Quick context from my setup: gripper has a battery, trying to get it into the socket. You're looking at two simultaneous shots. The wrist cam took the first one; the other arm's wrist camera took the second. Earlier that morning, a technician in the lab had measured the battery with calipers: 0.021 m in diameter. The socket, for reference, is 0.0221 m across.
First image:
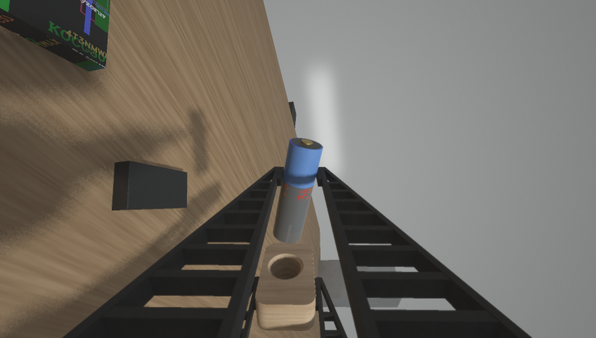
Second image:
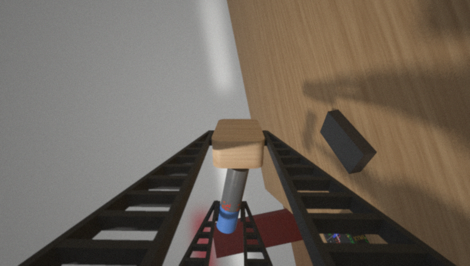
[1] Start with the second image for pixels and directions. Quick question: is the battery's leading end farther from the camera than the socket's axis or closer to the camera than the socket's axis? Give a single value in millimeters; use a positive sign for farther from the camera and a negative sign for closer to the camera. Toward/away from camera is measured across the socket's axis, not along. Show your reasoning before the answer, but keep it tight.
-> The second image: leading end at (238, 166), socket at (239, 149)
The first image: leading end at (286, 233), socket at (285, 265)
Let g be the gap along the axis, d the offset away from the second image's camera, and s the offset to the right in the second image
s ≈ -0.8 mm
In the second image it looks 16.4 mm out along the axis: 0.91 g - 0.42 d = 16.4
In the first image it looks 21.5 mm out along the axis: 0.75 g + 0.66 d + 0.05 s = 21.5
Solving: g = 21.7 mm, d = 8.0 mm
Answer: 8.0
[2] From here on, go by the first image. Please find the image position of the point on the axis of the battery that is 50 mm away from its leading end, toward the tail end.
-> (300, 172)
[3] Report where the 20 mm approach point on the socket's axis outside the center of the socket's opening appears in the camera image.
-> (285, 242)
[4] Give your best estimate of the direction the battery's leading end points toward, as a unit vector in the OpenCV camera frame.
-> [-0.19, 0.90, 0.40]
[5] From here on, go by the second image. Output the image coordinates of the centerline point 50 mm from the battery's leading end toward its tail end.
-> (229, 209)
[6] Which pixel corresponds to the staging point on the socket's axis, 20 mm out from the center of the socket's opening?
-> (239, 169)
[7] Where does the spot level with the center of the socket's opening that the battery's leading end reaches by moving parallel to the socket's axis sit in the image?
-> (238, 145)
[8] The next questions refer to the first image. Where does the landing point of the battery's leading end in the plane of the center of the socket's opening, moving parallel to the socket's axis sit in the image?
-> (287, 258)
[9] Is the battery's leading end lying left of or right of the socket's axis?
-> right
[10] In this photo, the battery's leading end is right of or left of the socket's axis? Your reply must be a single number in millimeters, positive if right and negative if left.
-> 1.3
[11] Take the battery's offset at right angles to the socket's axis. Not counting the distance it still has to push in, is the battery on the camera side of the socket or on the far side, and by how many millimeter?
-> On the far side, 7.8 mm.
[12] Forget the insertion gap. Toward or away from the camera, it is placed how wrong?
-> Too far away from the camera
